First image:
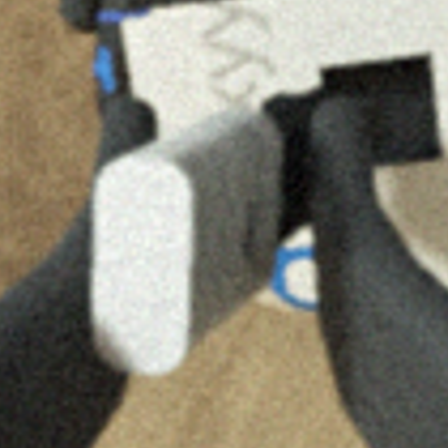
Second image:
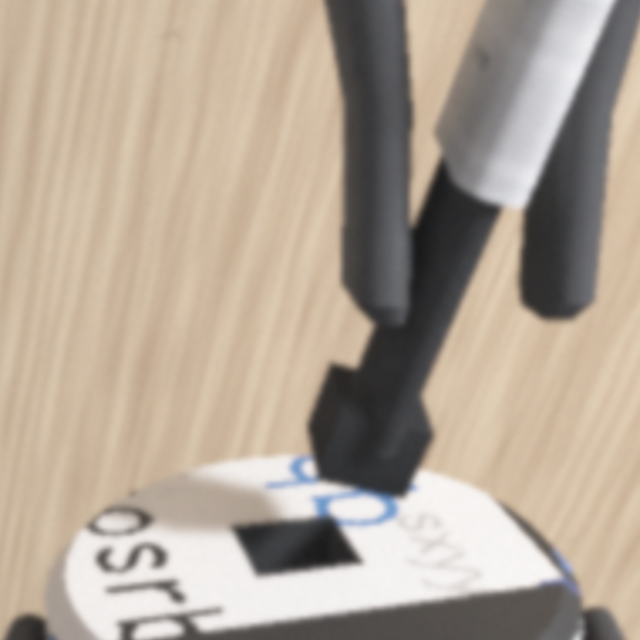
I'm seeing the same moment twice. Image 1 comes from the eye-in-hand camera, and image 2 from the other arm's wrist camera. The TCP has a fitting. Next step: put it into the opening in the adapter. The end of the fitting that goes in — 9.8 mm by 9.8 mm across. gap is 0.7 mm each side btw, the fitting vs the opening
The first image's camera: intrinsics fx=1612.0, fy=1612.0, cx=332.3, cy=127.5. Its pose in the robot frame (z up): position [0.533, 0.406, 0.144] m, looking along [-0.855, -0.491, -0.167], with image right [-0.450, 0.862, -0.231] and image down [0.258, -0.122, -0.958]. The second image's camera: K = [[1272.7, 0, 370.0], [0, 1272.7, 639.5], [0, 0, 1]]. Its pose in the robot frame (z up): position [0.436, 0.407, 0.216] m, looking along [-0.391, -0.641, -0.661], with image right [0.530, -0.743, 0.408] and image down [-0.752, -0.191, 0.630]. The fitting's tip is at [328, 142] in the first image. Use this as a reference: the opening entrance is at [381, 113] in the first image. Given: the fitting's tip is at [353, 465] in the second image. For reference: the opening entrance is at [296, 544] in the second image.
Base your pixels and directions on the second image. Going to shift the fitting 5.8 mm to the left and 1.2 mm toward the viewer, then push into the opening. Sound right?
Not yet. Tilt the fitting's tail end 17° to the left and 7° away from the viewer, pivoting on its tip. Twist it 9° anticlockwise, as seen from its tail end. Then make that move, and push it straight in.
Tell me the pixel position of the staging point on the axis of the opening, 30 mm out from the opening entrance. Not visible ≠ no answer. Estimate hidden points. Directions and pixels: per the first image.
[409, 218]
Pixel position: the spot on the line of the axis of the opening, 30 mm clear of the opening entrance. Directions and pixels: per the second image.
[300, 264]
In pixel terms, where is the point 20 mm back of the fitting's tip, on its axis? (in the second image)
[424, 294]
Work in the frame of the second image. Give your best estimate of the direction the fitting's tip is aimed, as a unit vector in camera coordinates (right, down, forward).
[-0.34, 0.72, 0.60]
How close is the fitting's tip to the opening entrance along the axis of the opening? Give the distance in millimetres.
9.0 mm
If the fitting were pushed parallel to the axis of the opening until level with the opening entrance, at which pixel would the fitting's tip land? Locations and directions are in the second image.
[350, 541]
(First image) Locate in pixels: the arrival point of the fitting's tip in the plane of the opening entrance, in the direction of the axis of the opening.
[324, 115]
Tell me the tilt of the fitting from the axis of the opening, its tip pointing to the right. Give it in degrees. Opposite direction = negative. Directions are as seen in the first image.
13
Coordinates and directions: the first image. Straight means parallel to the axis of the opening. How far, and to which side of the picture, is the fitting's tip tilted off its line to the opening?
13° to the right
